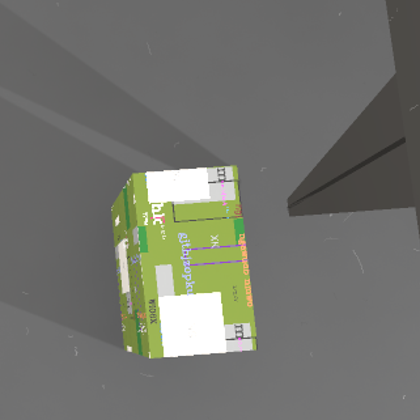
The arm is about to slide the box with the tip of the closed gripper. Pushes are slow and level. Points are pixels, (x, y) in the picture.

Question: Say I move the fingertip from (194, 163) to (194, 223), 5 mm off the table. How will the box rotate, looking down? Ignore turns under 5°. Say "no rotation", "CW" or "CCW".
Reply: CW
